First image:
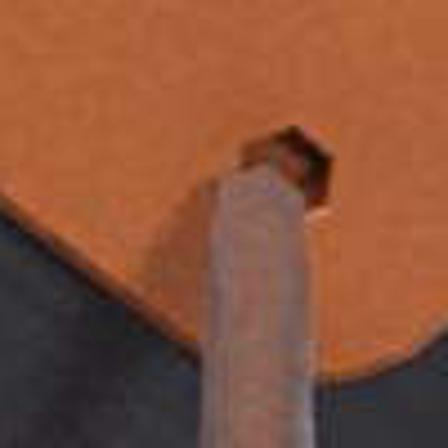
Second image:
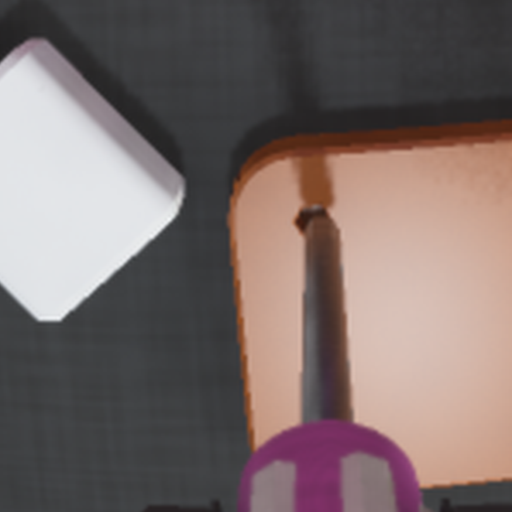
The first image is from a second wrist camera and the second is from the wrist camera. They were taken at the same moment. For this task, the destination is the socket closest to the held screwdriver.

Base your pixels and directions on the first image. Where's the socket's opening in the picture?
(285, 178)

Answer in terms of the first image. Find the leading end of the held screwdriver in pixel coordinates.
(258, 207)

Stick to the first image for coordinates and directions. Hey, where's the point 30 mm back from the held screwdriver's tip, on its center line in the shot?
(256, 410)

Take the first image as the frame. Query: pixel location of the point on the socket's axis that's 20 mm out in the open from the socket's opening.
(286, 301)

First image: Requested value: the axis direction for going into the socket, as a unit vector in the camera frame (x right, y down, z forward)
[0.00, -0.21, 0.98]

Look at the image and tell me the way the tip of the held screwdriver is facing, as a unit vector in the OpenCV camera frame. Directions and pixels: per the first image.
[0.00, -0.21, 0.98]

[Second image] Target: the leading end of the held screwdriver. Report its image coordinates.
(322, 229)

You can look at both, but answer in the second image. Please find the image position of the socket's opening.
(312, 221)

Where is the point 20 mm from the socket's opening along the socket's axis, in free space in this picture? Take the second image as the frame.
(312, 264)

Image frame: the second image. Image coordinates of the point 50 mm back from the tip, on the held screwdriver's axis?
(325, 367)

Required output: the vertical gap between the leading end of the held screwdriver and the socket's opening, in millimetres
6 mm

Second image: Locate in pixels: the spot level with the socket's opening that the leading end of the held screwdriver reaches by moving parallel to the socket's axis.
(322, 217)

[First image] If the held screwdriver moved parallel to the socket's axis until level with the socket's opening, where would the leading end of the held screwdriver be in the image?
(258, 170)

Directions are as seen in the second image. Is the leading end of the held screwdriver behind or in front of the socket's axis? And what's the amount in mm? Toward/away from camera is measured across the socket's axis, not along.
In front, 1 mm

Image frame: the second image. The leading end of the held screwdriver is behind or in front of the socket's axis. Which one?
In front

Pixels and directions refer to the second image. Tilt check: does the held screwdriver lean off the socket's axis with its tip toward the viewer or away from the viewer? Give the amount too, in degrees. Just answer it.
0°
